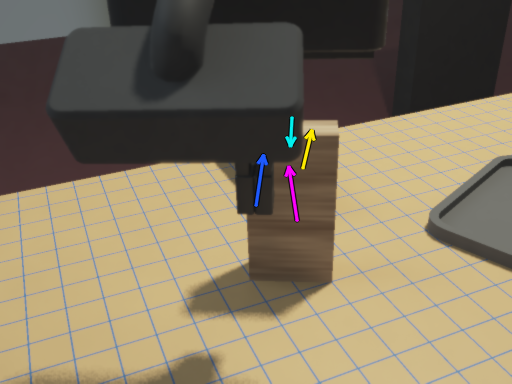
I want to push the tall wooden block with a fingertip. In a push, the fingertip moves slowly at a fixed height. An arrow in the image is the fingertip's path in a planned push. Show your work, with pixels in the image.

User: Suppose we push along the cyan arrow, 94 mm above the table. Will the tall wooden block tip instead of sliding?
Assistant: Center of mass: (291, 204)
Path: (292, 117) to (290, 145)
The push is 94 mm up, and the edge of the base is 11 mm past the center of mass.
Tipping takes table friction over about 0.1, and most tables have more.
Answer: Yes
